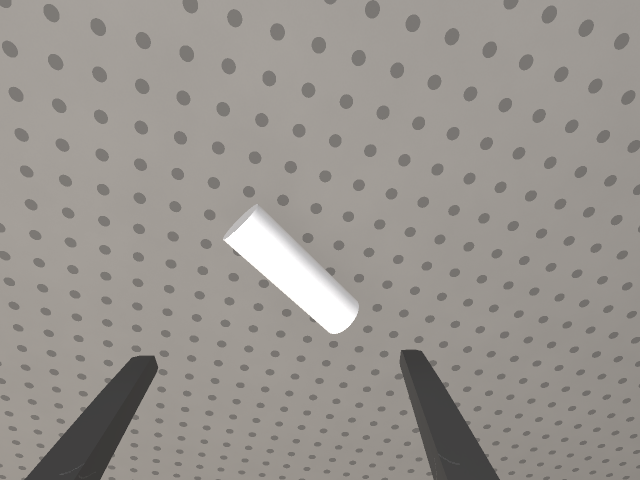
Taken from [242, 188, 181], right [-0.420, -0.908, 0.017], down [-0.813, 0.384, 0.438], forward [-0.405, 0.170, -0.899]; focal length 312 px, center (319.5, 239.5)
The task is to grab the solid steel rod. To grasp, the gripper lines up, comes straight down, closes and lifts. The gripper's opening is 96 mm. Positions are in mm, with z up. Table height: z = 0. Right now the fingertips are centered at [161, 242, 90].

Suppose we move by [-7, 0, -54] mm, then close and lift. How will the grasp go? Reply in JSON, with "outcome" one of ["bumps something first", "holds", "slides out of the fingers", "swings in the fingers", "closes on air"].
{"outcome": "closes on air"}

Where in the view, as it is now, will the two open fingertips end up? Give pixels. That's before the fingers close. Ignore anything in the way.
[207, 292] and [379, 289]

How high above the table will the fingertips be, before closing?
36 mm

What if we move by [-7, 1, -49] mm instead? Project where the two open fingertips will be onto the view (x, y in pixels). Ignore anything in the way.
[204, 300] and [381, 296]

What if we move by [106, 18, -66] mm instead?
[43, 107] and [254, 104]

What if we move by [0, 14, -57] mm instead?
[181, 290] and [351, 286]

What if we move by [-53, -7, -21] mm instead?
[249, 392] and [434, 388]

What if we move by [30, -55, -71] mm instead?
[266, 185] and [446, 182]

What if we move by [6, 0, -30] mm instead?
[176, 303] and [380, 299]

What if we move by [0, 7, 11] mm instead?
[127, 390] and [389, 384]

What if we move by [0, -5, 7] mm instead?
[159, 372] and [418, 366]
